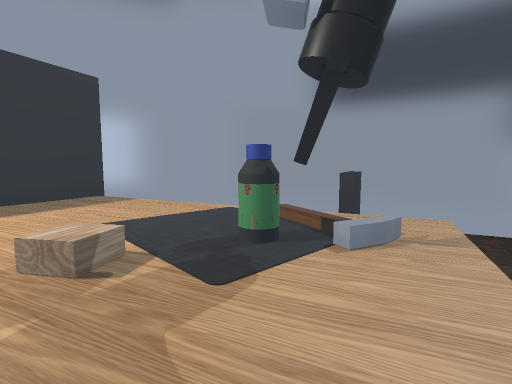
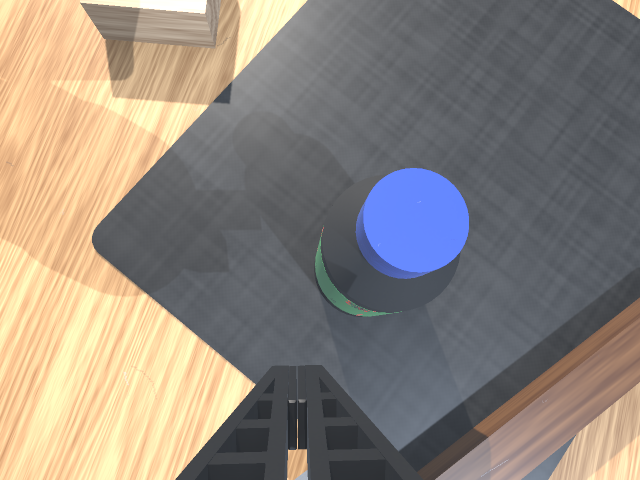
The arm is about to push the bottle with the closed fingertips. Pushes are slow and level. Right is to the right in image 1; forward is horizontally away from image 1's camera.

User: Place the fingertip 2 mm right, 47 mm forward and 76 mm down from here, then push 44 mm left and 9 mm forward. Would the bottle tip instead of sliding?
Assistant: No
